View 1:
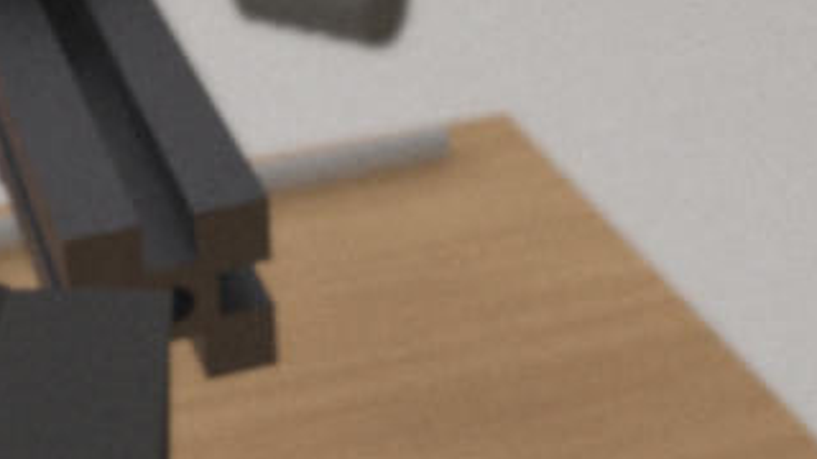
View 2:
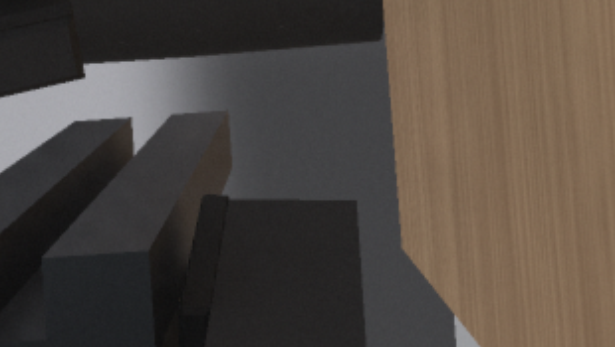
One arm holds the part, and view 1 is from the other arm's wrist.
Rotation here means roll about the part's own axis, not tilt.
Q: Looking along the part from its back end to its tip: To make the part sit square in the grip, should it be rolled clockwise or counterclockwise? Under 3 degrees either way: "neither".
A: clockwise

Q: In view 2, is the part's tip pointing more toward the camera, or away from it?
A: away
